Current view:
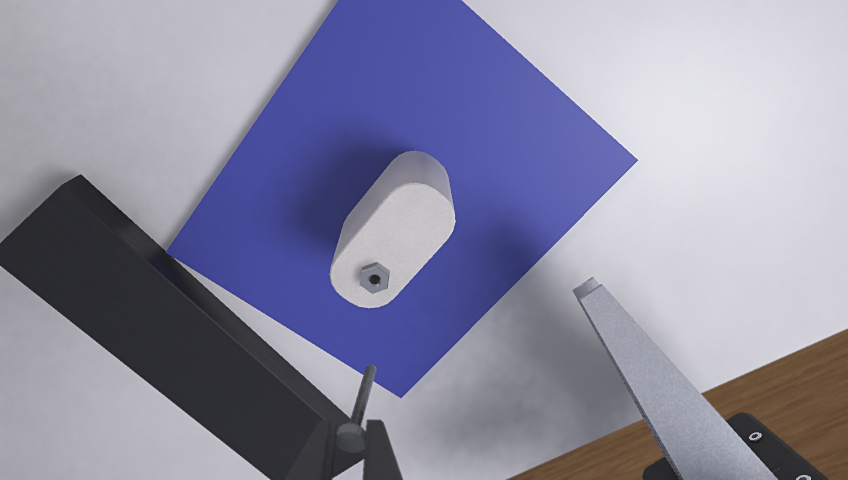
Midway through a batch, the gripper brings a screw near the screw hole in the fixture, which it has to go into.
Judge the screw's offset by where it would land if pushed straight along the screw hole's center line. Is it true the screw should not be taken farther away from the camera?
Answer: No

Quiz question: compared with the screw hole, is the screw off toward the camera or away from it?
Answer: Toward it

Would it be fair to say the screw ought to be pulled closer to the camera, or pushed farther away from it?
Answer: pushed

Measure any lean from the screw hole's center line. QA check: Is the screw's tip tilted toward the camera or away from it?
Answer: The tip is tilted 5.9° toward the camera.

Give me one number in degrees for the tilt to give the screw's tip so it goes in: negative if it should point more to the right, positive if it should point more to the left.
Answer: +6.6°

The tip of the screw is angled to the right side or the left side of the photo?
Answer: It is angled to the right side.

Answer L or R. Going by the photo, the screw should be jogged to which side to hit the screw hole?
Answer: L
